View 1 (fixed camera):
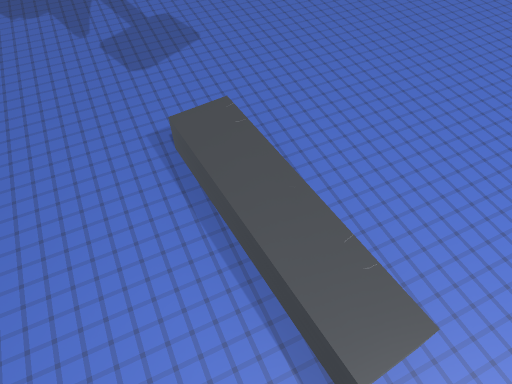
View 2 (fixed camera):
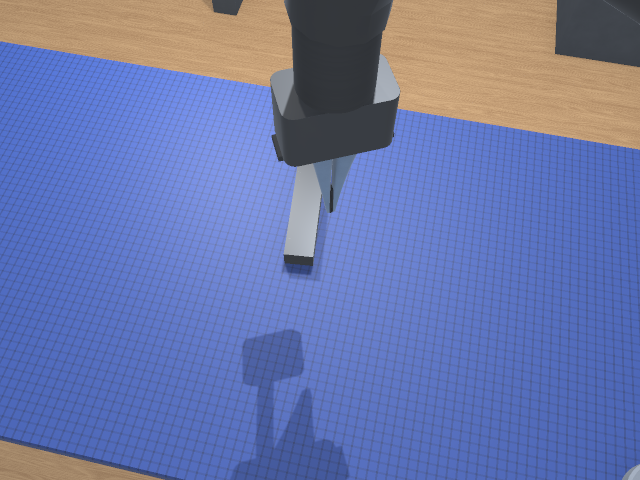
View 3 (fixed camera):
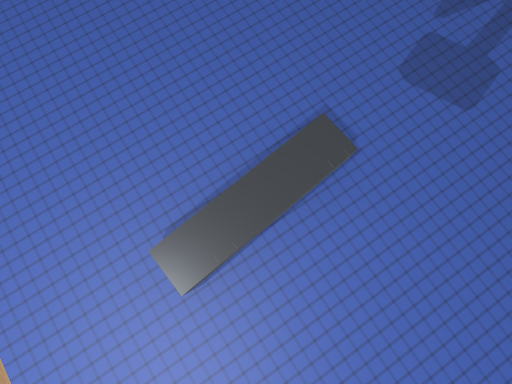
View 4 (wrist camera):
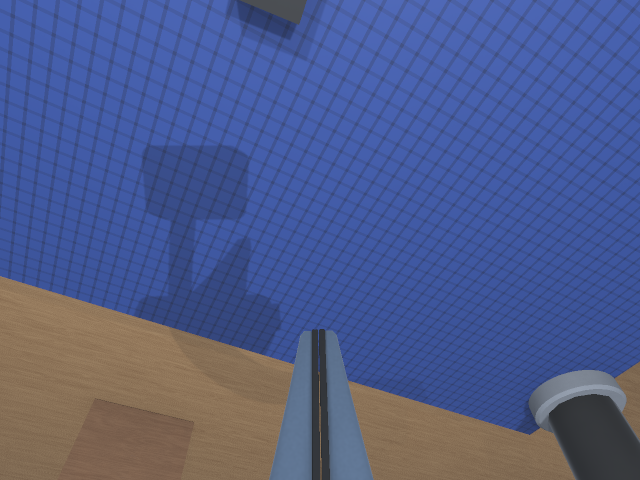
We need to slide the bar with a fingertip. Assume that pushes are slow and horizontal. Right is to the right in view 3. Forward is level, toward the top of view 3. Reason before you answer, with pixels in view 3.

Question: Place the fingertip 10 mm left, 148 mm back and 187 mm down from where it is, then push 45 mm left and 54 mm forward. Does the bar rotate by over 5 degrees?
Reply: Center of mass: (257, 201)
Path: (330, 264) to (266, 191)
Looking along the push, its line passes 11 mm right of the center of mass.
Pushing on the right turns it counterclockwise.
Answer: Yes.
